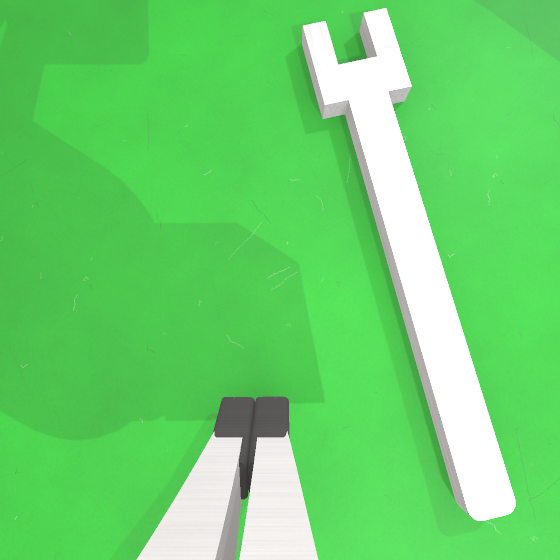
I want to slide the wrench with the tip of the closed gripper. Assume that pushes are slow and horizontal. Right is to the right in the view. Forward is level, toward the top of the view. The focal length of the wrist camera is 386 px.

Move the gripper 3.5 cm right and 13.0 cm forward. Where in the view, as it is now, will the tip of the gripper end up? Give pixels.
(350, 61)

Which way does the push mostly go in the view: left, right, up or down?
up

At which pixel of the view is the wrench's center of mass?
(400, 219)

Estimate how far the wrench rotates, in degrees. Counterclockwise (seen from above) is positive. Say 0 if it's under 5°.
-12
